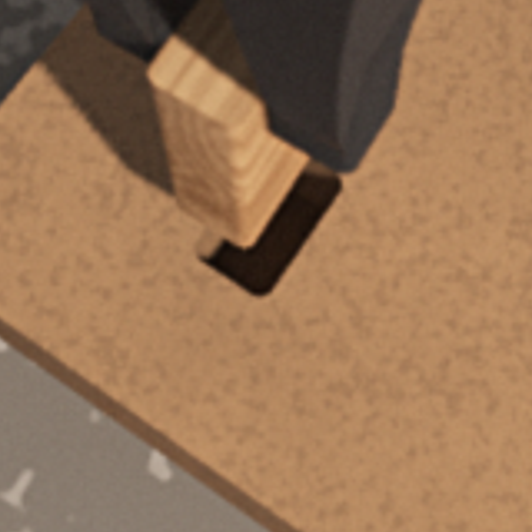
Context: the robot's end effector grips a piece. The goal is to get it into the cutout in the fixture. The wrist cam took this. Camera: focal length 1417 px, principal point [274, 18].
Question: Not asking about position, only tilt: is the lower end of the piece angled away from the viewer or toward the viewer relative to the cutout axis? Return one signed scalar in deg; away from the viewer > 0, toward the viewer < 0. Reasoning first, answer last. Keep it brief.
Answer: If it were straight, the piece would be seen about 20° from end-on
It's seen about 21° from end-on
Its back end leans 21 - 20 = 1° away from the viewer, so its lower end points toward the viewer
=> -1
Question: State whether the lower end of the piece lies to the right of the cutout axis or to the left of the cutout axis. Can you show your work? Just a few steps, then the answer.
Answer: Lower end at [251, 166], cutout at [269, 216]
Gap along the axis ≈ 9.6 mm
Pushed straight in, it lands at [253, 199]
Its miss has a component of 14.2 px to the left
Scale that way ≈ 9.91 px/mm
Offset = 14.2 / 9.91 = 1.4 mm
=> left
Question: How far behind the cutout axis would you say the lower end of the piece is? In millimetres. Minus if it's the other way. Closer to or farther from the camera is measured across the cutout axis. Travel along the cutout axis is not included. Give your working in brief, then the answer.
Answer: Lower end at [251, 166], cutout at [269, 216]
Gap along the axis ≈ 9.6 mm
Pushed straight in, it lands at [253, 199]
Its miss has a component of 17.9 px away from the viewer
Scale that way ≈ 9.49 px/mm
Offset = 17.9 / 9.49 = 1.9 mm
=> +1.9
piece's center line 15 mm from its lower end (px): [246, 103]
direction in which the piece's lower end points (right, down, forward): [0.01, 0.45, 0.89]
